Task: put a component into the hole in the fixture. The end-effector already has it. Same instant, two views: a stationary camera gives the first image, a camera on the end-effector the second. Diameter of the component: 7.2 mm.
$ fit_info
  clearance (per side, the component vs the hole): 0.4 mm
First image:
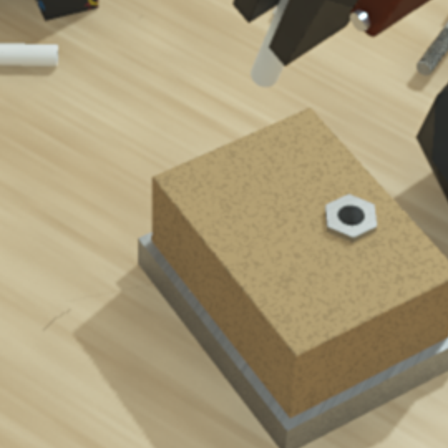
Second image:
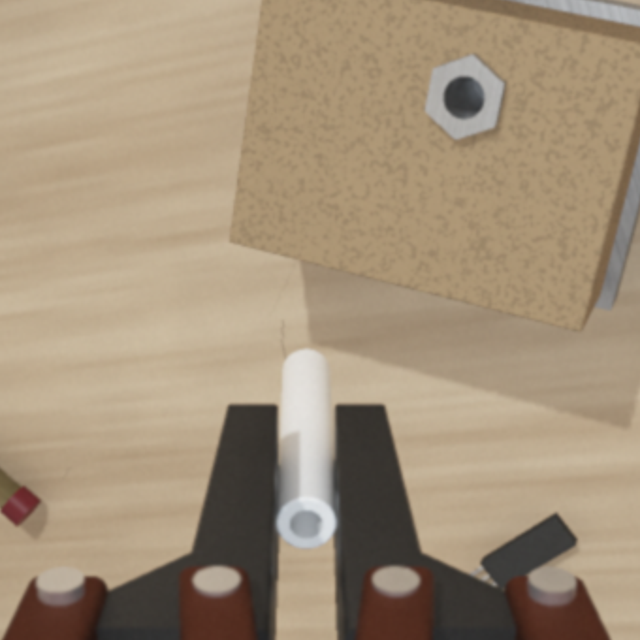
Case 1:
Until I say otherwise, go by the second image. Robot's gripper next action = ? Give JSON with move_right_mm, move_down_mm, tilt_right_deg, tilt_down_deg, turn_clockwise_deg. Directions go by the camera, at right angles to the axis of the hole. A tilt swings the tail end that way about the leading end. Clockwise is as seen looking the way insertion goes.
{"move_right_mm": 6.7, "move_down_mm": -31.8, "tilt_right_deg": -19, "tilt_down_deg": -5, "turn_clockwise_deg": 0}
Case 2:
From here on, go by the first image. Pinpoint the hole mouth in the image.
[351, 215]
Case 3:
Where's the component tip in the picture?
[264, 74]
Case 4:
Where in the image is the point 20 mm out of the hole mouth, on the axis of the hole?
[356, 167]
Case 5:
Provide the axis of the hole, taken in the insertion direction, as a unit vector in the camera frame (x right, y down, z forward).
[-0.03, 0.70, 0.72]
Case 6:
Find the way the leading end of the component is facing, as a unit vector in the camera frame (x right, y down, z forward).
[-0.18, 0.44, 0.88]
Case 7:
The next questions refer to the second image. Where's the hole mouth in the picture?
[463, 97]
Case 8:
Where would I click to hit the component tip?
[306, 371]
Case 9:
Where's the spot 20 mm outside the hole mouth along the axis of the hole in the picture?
[438, 112]
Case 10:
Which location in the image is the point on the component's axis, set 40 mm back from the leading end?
[306, 501]
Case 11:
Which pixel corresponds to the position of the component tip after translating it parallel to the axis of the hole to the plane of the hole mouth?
[423, 260]
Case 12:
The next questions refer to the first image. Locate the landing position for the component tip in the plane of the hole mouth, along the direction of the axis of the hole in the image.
[252, 257]
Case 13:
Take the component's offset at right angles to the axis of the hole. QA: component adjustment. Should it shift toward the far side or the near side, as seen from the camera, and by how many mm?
Far side, 19 mm
